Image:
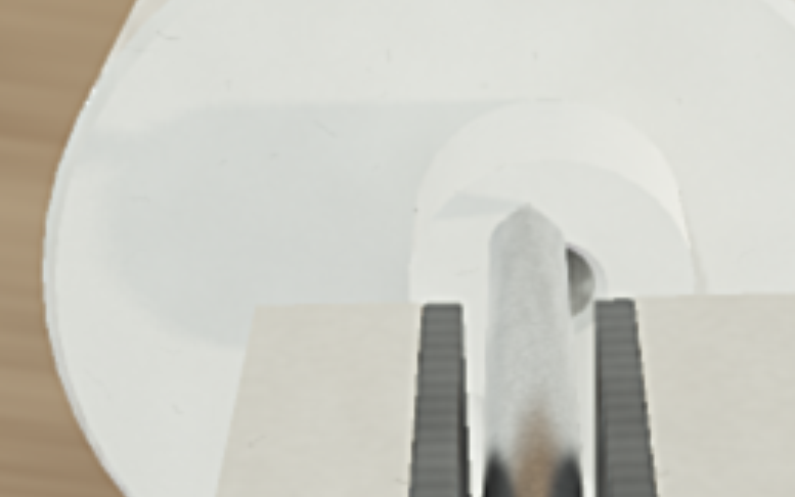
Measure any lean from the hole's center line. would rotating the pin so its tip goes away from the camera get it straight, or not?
no
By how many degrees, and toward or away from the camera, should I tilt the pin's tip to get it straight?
5 degrees, toward the camera.
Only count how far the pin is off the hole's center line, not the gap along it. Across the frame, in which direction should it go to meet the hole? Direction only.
right
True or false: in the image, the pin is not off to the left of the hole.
False
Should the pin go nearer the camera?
No
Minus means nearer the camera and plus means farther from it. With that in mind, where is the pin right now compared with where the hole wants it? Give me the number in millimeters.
-7 mm
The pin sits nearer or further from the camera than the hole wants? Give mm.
Nearer, 7 mm.
